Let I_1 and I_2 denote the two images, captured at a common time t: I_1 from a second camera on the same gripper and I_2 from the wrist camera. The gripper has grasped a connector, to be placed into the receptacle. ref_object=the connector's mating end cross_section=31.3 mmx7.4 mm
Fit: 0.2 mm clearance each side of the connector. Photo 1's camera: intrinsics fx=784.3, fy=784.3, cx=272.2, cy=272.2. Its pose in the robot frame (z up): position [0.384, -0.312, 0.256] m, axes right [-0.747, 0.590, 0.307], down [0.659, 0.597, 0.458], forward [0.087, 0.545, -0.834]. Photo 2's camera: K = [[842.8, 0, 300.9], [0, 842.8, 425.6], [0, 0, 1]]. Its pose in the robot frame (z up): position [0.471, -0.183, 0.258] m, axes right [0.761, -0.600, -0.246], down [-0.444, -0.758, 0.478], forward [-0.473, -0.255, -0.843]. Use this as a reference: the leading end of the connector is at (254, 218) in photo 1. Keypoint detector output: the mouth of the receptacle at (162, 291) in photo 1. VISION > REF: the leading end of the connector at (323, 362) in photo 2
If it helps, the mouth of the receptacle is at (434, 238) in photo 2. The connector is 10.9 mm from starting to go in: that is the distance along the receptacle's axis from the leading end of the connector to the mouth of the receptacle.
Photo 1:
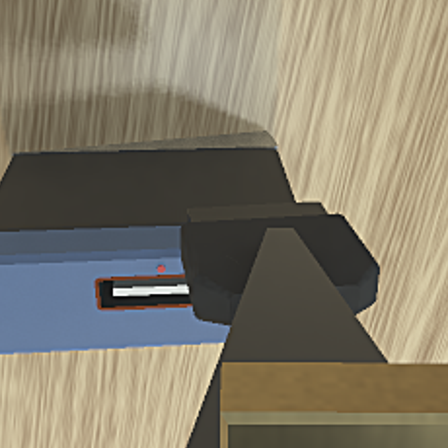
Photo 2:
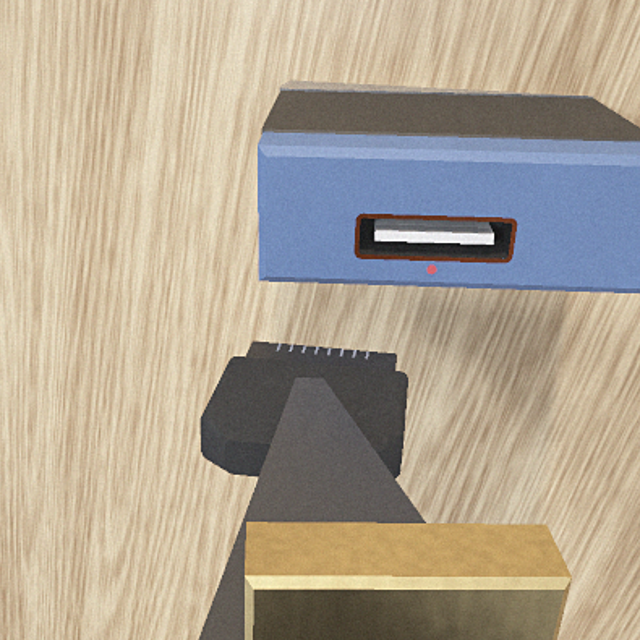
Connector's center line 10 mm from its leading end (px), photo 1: (263, 236)
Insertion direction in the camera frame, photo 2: [0.05, -0.50, 0.87]
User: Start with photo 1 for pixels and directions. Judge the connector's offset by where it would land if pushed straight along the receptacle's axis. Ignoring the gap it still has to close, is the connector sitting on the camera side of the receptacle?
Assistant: Yes
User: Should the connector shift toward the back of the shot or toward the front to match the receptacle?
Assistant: Toward the back
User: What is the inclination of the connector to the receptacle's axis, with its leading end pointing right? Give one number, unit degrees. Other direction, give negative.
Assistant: -5.3
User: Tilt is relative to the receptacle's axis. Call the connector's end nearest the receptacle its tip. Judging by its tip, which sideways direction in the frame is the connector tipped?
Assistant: Left
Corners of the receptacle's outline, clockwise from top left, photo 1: (98, 281), (224, 275), (224, 302), (101, 307)
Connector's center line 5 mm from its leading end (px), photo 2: (320, 372)
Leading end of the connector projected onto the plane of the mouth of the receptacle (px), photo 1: (250, 200)
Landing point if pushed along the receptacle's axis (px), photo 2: (324, 341)
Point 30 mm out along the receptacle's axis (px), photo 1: (161, 358)
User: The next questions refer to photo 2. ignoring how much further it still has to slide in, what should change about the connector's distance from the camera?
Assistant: make it closer
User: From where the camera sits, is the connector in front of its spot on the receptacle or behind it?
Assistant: behind
